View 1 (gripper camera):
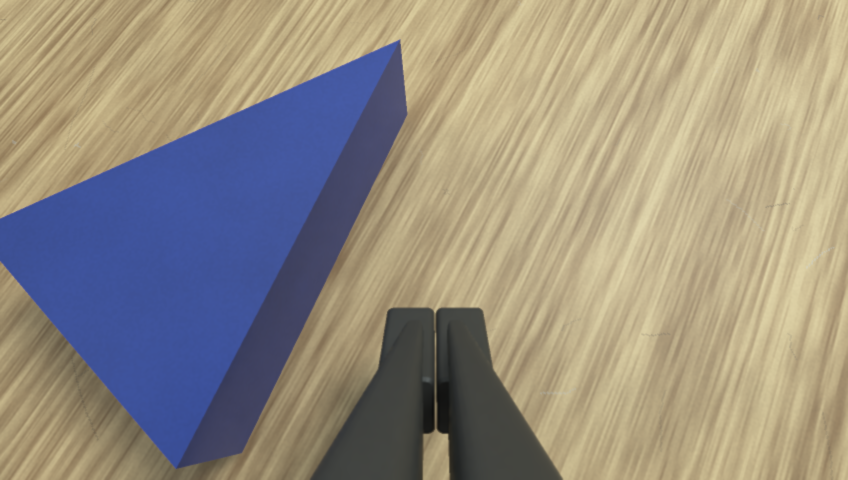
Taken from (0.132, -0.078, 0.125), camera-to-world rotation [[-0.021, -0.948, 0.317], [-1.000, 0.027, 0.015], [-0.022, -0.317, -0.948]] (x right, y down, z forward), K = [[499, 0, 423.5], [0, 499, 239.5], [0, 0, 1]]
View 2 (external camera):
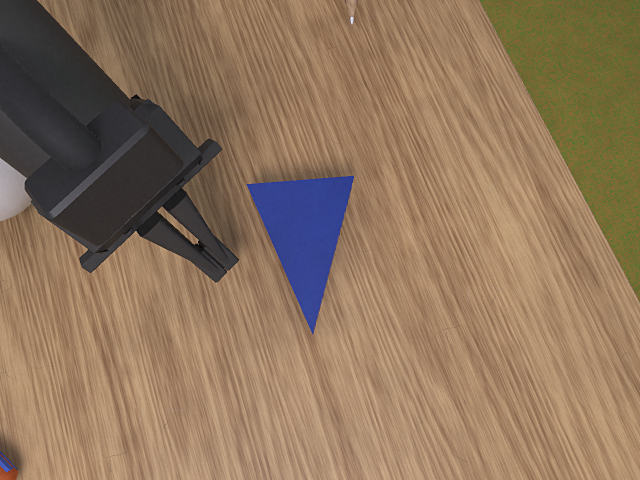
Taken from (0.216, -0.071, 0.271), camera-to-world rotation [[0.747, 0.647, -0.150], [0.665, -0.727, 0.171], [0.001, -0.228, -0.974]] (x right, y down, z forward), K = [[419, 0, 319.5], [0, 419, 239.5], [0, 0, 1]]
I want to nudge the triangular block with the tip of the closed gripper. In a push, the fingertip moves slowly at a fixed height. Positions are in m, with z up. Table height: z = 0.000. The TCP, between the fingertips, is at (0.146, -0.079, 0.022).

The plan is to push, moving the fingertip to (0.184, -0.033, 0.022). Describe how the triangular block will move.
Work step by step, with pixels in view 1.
The push goes from (435, 331) to (230, 170).
In view 1, it goes mostly left.
The center of mass is at (223, 249). Projected to the push's height, it's at (211, 240).
The push's line passes above the center of mass.
Pushing left, above the center of mass, turns it counterclockwise.
Answer: It slides, and turns counterclockwise by about 25° (seen from above).
